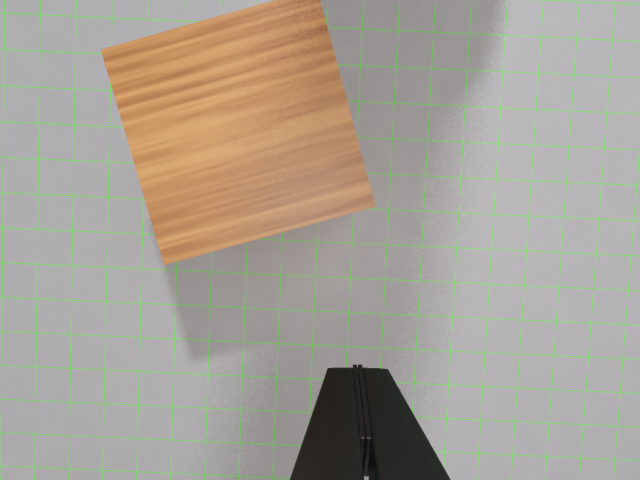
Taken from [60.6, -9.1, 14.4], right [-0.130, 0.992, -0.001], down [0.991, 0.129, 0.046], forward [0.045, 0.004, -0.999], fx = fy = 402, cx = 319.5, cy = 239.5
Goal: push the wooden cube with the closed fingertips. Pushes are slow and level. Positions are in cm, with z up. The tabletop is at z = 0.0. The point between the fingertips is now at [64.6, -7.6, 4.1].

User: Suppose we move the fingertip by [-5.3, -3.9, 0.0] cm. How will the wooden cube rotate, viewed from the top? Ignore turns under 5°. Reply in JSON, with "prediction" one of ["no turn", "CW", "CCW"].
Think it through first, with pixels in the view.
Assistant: The push goes from [356, 381] to [234, 158].
In the view, it goes mostly up.
The center of mass is at [256, 148]. Projected to the push's height, it's at [247, 138].
The push's line passes left of the center of mass.
Pushing up, left of the center of mass, turns it clockwise.
Answer: {"prediction": "CW"}
